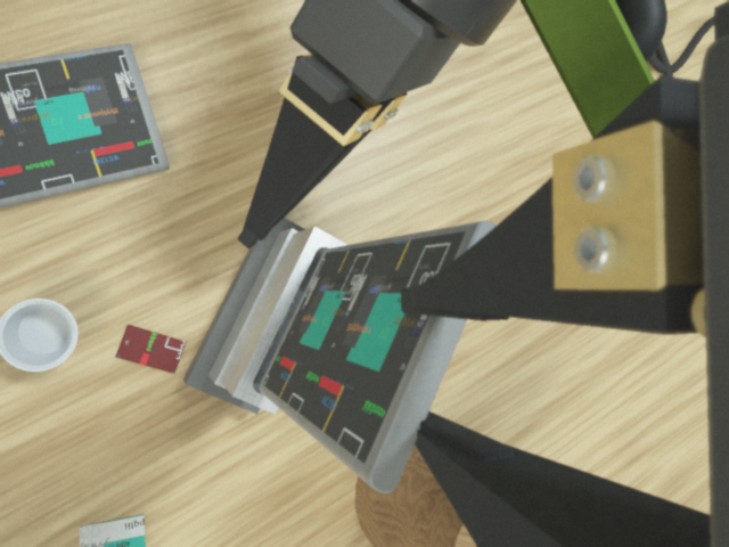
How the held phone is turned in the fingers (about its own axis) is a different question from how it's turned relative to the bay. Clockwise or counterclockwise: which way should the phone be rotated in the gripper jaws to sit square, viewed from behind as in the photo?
Counterclockwise

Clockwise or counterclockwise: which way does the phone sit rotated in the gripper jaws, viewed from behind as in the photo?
Clockwise
